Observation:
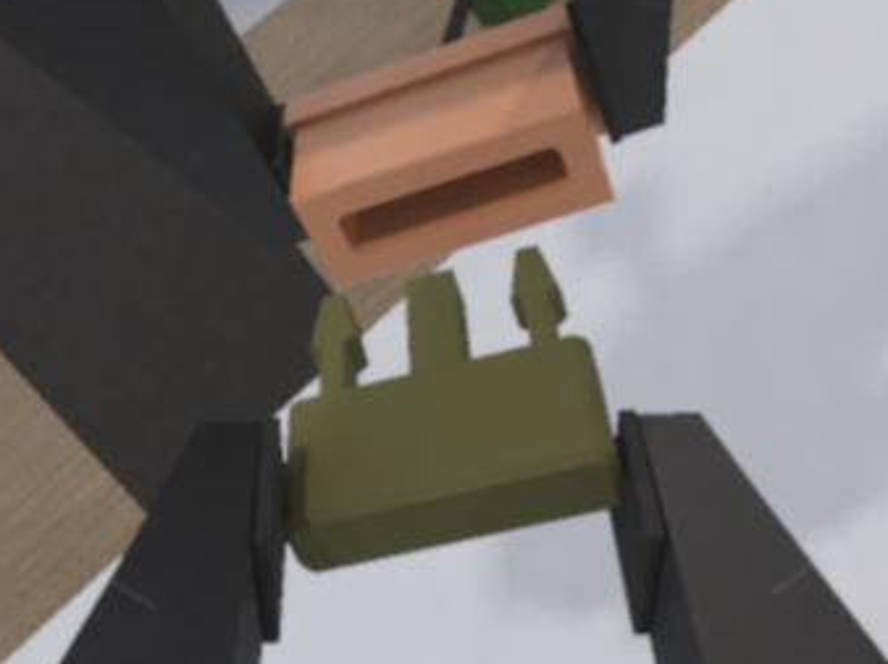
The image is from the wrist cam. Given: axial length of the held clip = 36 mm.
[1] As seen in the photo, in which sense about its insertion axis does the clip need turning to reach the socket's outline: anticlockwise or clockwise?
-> anticlockwise

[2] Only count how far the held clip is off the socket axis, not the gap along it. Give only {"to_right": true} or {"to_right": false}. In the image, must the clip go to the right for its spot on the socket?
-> {"to_right": true}

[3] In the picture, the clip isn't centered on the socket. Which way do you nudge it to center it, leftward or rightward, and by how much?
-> Rightward, 3 mm

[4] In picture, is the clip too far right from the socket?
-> No

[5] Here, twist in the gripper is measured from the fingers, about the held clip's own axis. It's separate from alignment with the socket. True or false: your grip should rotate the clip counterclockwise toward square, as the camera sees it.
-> False

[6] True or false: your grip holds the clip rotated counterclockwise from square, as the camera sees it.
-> True

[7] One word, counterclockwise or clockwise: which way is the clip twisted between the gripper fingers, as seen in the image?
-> counterclockwise

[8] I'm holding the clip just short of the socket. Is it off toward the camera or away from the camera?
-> It's off toward the camera.

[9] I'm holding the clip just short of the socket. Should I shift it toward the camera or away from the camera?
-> I should shift it away from the camera.
